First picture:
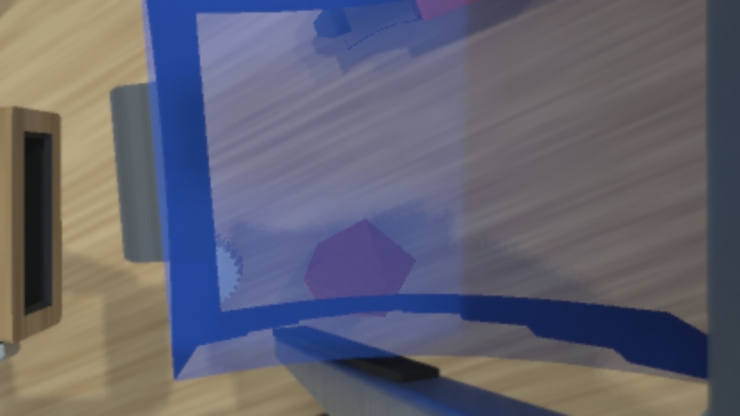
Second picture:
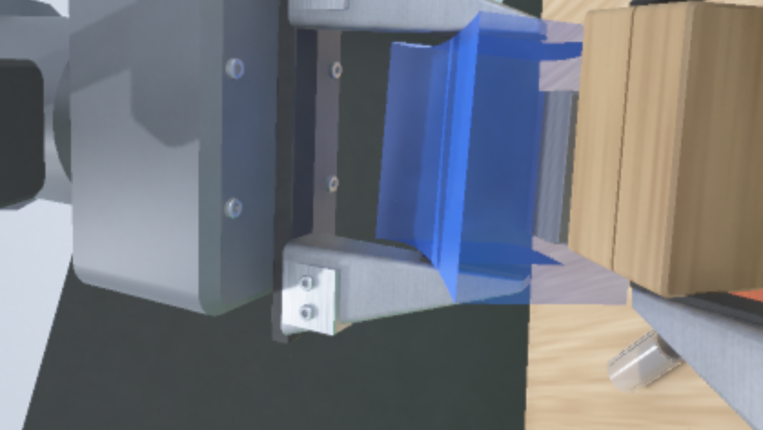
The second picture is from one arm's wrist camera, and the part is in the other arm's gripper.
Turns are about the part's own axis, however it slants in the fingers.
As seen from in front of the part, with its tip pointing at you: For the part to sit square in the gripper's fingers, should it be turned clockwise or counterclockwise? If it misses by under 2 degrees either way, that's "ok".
counterclockwise

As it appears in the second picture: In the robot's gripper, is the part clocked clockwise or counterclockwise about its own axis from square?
clockwise
